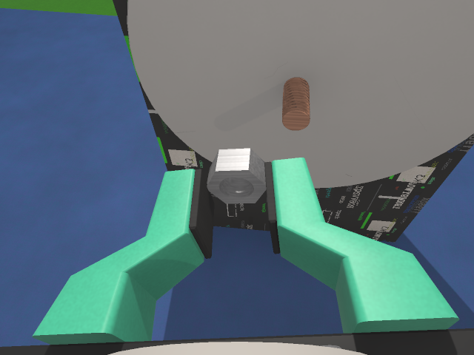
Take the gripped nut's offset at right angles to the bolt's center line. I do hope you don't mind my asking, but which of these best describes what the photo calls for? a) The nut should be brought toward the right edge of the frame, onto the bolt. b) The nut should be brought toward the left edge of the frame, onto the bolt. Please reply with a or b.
a
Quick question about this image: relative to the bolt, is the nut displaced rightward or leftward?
It's displaced leftward.
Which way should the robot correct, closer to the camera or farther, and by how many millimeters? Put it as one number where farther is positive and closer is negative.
+1.1 mm
